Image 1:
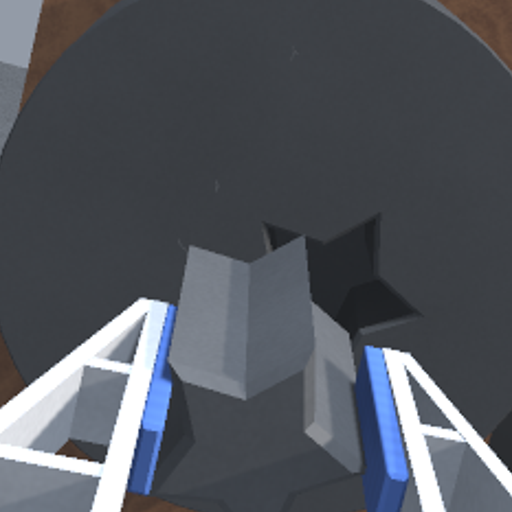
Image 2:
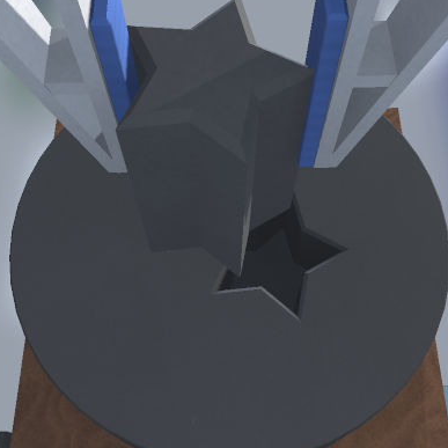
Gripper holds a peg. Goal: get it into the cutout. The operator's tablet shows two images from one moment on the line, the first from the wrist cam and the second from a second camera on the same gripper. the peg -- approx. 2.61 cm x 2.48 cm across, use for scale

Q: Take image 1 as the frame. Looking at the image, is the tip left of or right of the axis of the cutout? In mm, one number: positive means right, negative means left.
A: -10.9

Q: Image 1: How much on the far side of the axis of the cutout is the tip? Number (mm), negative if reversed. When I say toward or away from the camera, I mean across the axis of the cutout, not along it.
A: -4.2

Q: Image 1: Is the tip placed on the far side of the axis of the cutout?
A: No
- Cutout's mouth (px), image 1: (326, 294)
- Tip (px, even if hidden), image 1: (254, 311)
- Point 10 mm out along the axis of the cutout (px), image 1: (329, 319)
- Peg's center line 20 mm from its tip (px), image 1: (253, 370)
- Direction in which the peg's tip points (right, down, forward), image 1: [-0.03, -0.15, 0.99]
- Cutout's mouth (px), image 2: (272, 250)
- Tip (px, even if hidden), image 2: (214, 212)
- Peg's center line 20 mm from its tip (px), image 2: (212, 156)
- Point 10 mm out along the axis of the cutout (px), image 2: (275, 230)
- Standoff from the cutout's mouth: 16.0 mm
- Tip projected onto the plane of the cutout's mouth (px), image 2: (215, 245)
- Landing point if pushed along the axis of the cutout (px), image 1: (256, 272)
